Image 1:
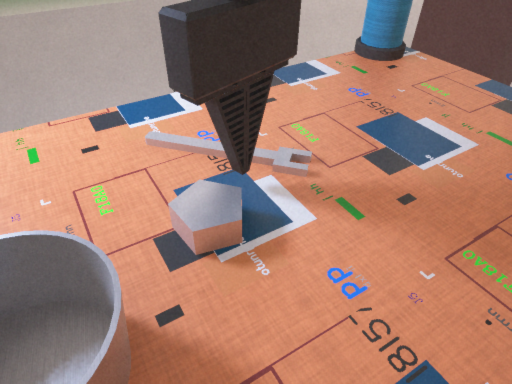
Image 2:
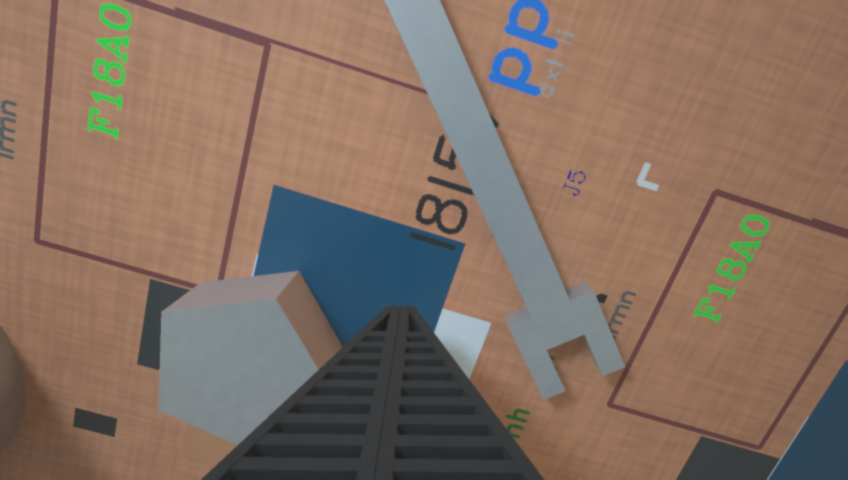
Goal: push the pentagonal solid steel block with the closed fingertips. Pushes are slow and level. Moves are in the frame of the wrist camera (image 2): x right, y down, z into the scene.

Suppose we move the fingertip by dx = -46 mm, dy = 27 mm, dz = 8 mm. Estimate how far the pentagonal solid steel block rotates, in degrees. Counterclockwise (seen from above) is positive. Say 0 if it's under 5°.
-29
